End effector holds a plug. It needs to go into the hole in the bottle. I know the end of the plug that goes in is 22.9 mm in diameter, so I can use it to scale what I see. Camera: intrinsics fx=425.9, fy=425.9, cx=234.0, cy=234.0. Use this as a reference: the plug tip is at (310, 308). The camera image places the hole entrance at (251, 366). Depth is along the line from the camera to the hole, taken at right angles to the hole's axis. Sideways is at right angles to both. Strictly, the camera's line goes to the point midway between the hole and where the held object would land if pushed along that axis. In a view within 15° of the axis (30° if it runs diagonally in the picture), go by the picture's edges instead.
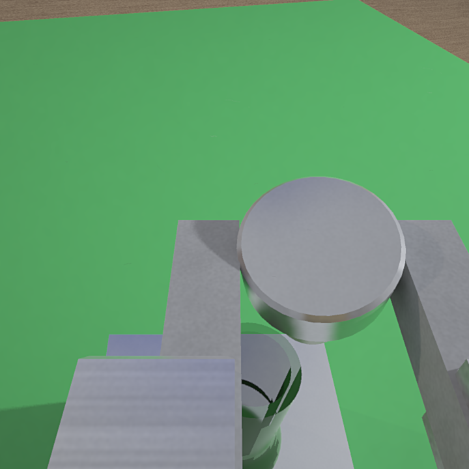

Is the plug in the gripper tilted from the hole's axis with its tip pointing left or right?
Right
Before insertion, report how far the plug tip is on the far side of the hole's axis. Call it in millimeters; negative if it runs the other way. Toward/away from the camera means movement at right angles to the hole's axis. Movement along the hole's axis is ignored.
10
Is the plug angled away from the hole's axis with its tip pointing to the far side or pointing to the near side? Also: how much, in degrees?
18° to the far side
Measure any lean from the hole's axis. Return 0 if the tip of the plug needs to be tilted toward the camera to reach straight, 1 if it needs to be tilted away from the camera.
0
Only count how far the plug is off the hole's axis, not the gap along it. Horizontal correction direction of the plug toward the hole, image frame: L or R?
L
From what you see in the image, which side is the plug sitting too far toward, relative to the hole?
The right
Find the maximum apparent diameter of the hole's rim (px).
81
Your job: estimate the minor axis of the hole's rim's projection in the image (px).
73
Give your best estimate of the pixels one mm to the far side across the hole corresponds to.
3.1
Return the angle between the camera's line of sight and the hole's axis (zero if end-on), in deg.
28
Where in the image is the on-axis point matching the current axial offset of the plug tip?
(265, 323)
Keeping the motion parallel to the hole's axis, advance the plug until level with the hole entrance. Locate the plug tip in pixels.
(291, 351)
